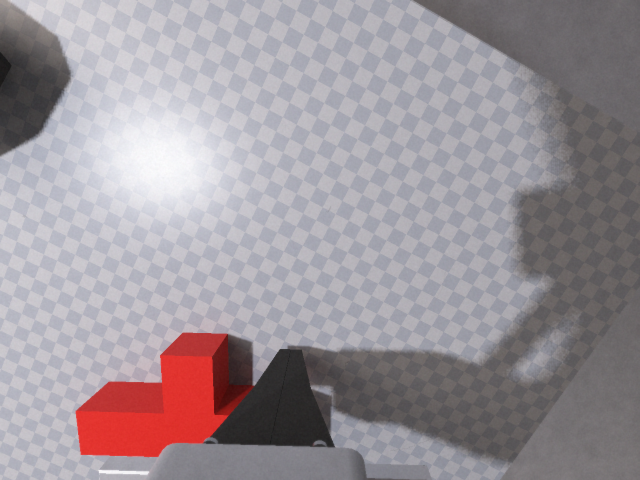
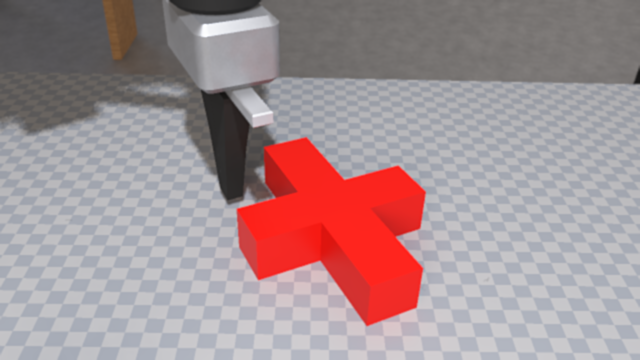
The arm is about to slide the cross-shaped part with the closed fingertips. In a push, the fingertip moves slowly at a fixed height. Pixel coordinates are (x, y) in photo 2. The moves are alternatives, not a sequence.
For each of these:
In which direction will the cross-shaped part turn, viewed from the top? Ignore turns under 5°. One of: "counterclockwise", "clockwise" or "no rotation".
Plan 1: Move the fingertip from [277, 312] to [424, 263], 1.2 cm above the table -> counterclockwise
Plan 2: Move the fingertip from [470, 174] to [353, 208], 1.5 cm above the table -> no rotation
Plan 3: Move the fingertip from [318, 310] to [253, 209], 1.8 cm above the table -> clockwise
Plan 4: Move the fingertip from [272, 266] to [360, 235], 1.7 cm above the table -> counterclockwise
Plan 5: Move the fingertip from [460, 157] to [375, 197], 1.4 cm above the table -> no rotation
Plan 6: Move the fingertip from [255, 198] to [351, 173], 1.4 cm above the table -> clockwise
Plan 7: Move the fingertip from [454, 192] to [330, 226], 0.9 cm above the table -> no rotation
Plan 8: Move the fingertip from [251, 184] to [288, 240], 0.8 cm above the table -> counterclockwise
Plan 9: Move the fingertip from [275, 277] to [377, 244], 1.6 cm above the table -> counterclockwise
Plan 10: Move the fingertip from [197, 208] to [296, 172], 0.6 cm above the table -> clockwise
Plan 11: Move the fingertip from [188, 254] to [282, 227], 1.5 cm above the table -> no rotation
